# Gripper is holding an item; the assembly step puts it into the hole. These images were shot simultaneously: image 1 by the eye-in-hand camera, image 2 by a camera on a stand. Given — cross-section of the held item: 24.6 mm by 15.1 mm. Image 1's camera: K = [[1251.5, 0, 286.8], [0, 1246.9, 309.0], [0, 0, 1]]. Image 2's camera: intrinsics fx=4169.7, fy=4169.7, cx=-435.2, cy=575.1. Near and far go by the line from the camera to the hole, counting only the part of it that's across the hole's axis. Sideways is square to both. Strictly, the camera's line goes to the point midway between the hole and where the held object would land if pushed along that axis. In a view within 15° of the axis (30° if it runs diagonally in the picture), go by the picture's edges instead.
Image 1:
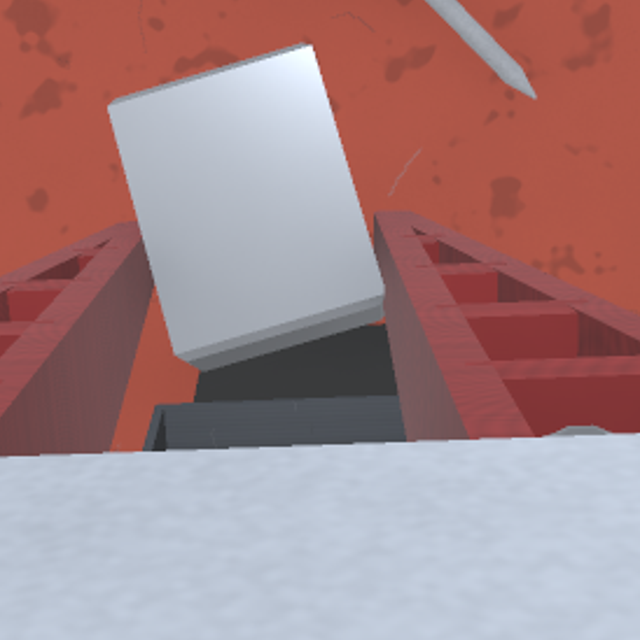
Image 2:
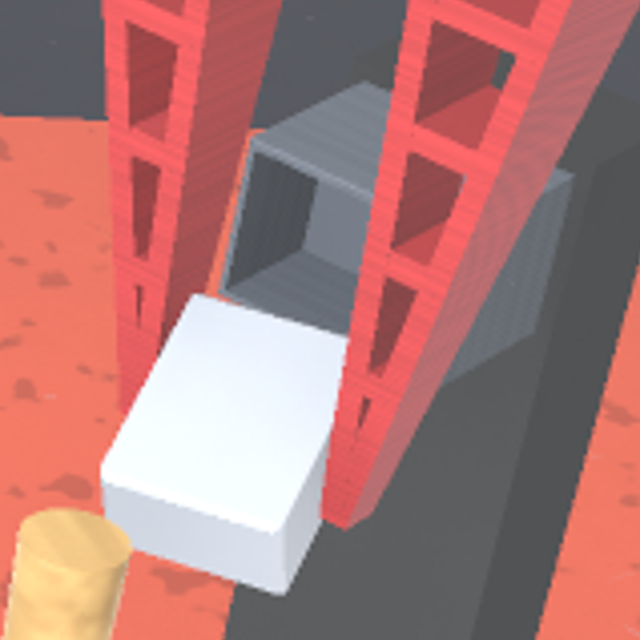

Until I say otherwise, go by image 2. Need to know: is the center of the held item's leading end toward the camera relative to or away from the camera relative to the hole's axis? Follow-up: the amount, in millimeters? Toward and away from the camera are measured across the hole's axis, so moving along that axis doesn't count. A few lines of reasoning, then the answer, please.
Image 2: leading end at (286, 349), hole at (336, 266)
Image 1: leading end at (287, 340), hole at (290, 436)
Let g be the gap along the axis, d the offset away from image 2's camera, and s the offset downward in image 2
s ≈ 6.4 mm
In image 2 it looks 10.6 mm out along the axis: 0.62 g + 0.78 d - 0.01 s = 10.6
In image 1 it looks 11.3 mm out along the axis: 0.92 g + 0.29 d + 0.27 s = 11.3
Solving: g = 8.1 mm, d = 7.2 mm
=> Away, 7.2 mm
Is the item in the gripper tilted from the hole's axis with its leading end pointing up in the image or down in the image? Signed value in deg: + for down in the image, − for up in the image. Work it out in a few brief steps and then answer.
Leading end at (286, 349)
30 mm back along its center line: (196, 525)
If it were straight, that would be at (150, 425)
The difference has a component of 110.6 px down in the image
At about 7.95 px/mm, that's 110.6 / 7.95 = 13.9 mm
Its back end leans asin(13.9 / 30) = 28° that way, so its leading end points up in the image
=> -28
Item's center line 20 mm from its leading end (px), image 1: (242, 181)
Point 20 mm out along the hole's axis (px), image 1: (283, 264)
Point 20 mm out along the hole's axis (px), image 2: (247, 314)
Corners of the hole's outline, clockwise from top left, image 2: (255, 149), (452, 242), (417, 385), (225, 290)
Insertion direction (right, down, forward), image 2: [0.68, -0.35, 0.65]
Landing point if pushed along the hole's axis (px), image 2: (321, 330)
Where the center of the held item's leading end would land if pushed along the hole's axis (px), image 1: (290, 404)
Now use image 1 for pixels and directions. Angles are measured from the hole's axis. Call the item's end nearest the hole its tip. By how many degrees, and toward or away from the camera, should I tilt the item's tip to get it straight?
27 degrees, away from the camera.
